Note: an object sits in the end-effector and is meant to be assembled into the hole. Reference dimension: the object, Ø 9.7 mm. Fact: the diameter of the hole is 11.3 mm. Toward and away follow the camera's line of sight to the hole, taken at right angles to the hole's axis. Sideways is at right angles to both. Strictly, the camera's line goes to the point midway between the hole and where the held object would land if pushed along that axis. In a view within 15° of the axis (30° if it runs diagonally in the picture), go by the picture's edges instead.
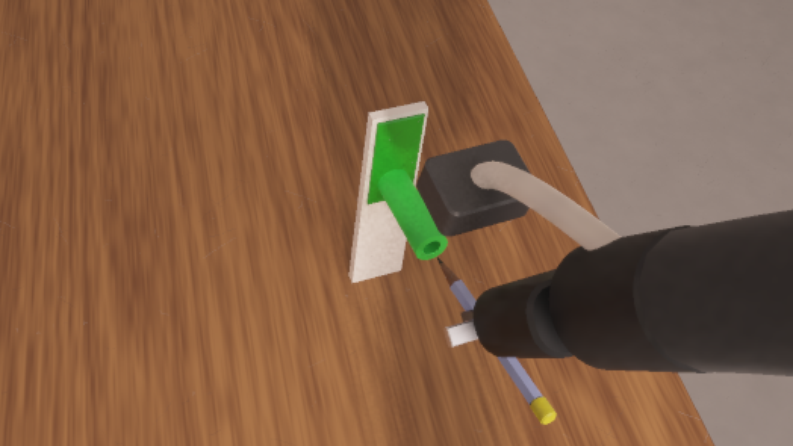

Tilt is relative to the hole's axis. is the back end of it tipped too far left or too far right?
right
